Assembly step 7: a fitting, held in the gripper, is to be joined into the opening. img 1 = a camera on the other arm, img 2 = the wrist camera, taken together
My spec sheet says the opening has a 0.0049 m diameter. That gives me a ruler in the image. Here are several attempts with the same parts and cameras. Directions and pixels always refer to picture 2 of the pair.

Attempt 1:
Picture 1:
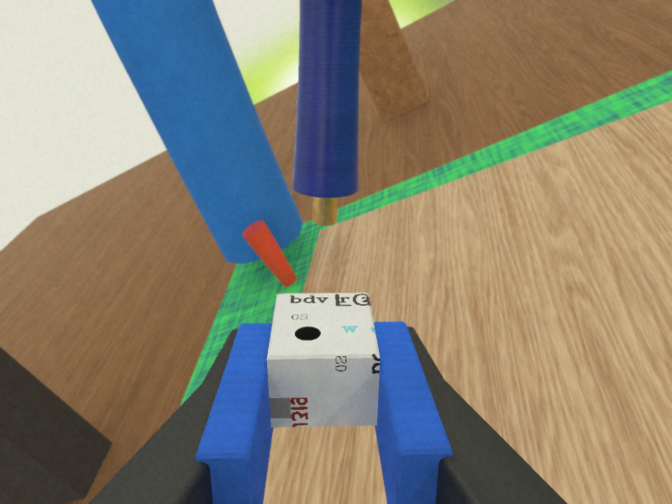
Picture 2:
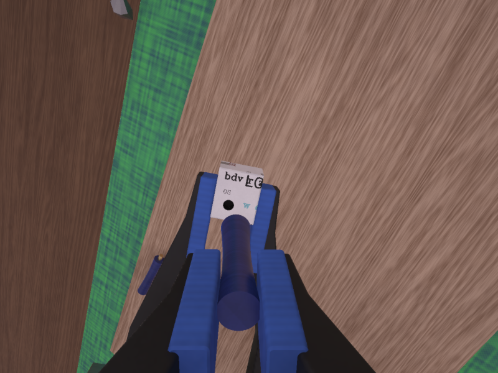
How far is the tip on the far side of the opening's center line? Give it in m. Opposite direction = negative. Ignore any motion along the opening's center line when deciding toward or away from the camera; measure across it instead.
-0.0003
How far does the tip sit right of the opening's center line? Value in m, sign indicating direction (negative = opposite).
0.0035
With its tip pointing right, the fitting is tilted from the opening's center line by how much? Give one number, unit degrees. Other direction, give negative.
-2
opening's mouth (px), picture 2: [228, 205]

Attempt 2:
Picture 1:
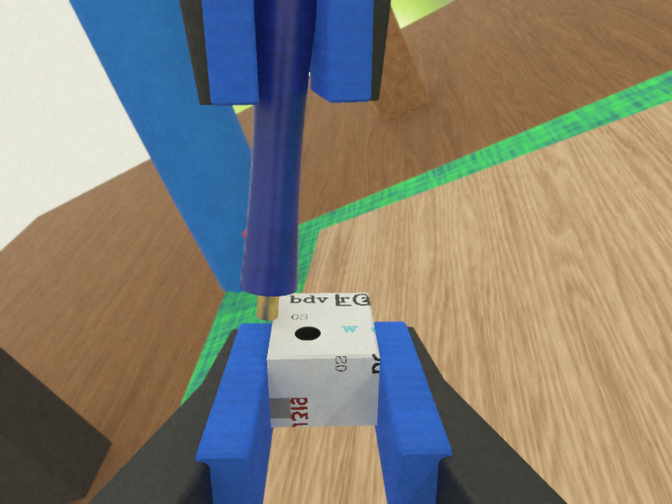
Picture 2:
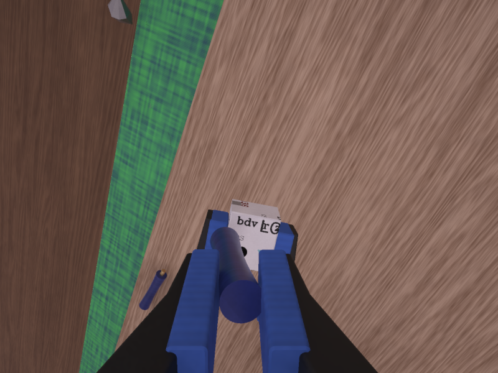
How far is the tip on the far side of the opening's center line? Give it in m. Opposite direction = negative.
-0.0069
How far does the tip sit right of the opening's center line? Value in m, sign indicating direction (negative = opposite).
-0.0075
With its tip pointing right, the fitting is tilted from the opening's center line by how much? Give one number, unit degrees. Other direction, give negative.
-7
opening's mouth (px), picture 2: [241, 252]

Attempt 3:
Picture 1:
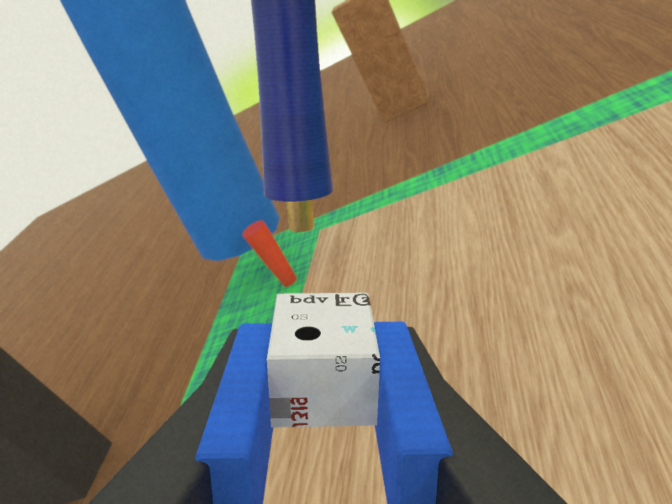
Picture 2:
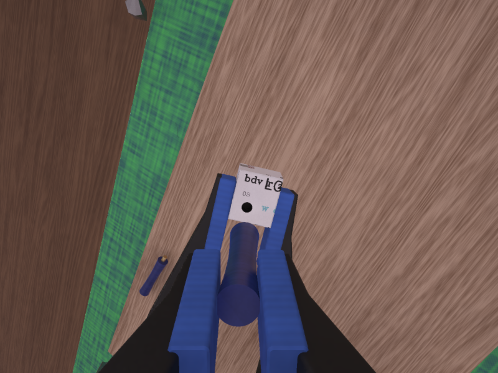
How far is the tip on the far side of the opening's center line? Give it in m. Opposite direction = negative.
0.0029
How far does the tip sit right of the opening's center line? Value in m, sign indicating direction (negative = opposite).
-0.0014
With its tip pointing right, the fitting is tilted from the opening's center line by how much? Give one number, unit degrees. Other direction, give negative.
2
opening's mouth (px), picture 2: [247, 207]

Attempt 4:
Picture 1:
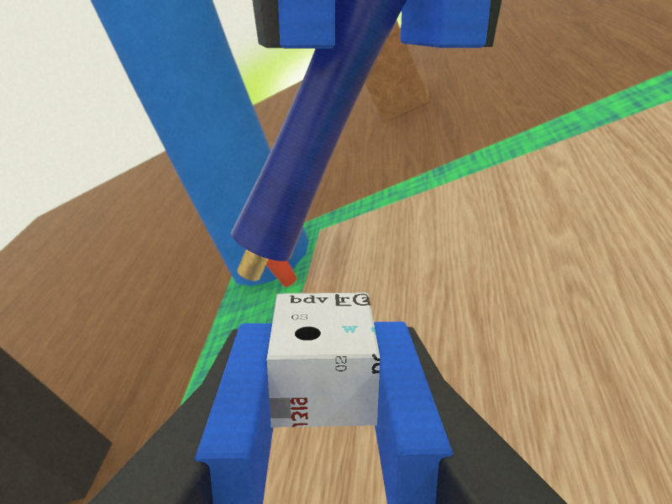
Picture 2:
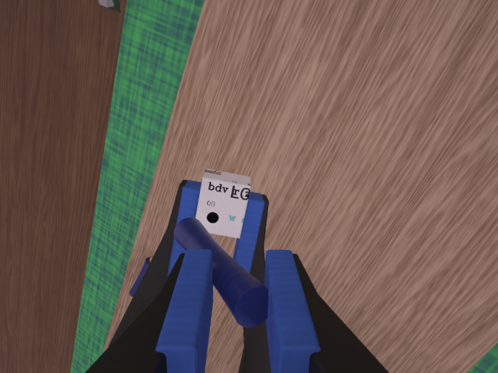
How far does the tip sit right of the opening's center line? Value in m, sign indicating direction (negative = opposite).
-0.0106
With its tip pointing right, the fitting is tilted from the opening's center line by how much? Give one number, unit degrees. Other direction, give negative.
-24
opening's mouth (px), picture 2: [212, 217]
